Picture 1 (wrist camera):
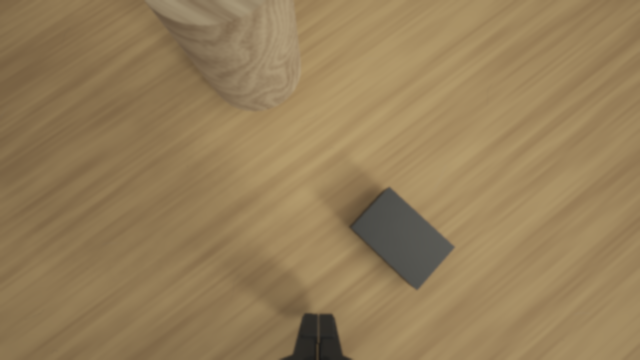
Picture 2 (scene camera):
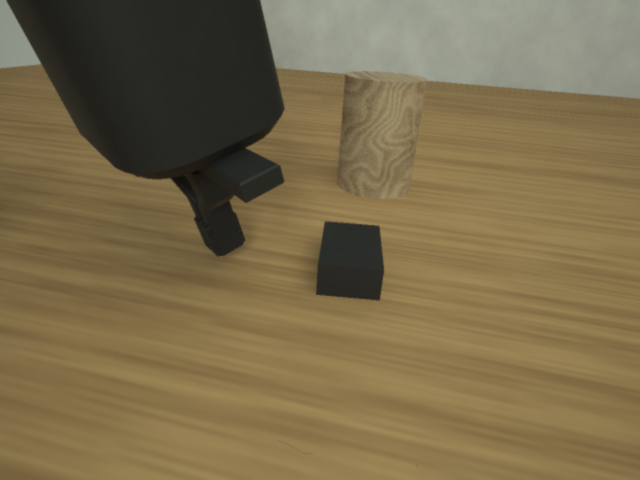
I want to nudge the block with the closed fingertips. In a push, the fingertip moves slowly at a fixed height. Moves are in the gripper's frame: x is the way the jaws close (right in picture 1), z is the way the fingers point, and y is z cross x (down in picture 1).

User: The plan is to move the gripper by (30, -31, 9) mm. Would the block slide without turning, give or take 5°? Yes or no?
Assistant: Yes
